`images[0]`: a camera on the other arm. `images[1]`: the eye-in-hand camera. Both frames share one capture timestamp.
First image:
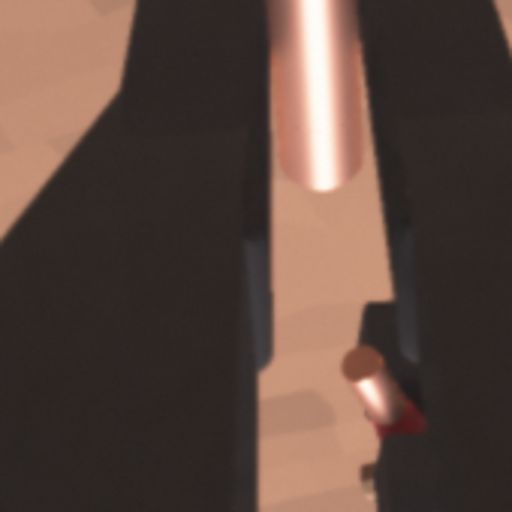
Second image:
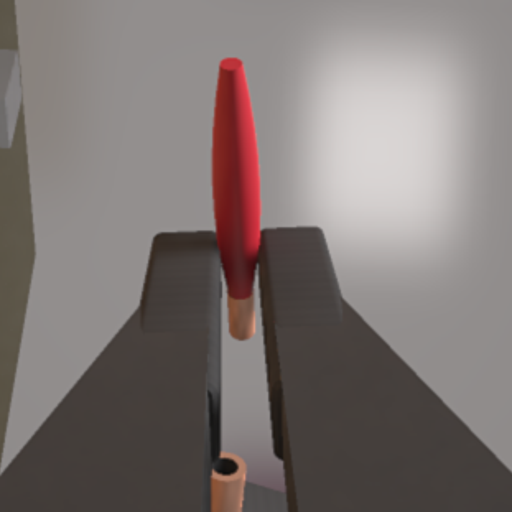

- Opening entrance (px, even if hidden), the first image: [321, 158]
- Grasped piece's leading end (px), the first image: [360, 363]
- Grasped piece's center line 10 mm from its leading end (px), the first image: [390, 412]
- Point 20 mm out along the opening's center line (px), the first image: [330, 315]
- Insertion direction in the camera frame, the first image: [-0.05, -0.79, -0.62]
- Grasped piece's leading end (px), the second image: [242, 331]
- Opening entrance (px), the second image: [225, 466]
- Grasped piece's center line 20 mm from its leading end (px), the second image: [237, 229]
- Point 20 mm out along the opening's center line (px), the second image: [236, 362]
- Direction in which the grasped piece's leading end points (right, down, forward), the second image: [0.03, 0.76, 0.65]
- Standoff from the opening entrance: 27.1 mm
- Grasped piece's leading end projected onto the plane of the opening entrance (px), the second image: [225, 476]
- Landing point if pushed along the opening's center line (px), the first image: [351, 156]
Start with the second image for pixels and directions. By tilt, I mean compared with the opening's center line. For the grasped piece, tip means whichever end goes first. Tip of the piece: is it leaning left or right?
Right.
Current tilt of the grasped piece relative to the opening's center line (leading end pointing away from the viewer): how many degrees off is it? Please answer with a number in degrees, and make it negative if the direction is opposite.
16.8
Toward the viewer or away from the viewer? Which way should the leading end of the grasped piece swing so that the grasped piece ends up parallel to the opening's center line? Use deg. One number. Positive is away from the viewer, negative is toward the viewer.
-16.8
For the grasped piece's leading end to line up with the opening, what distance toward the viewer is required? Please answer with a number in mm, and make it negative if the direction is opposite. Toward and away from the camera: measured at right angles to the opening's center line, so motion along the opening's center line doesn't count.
-2.4
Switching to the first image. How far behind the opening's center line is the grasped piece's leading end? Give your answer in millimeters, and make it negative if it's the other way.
0.1
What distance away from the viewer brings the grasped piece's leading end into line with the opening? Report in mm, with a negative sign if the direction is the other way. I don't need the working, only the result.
-0.1
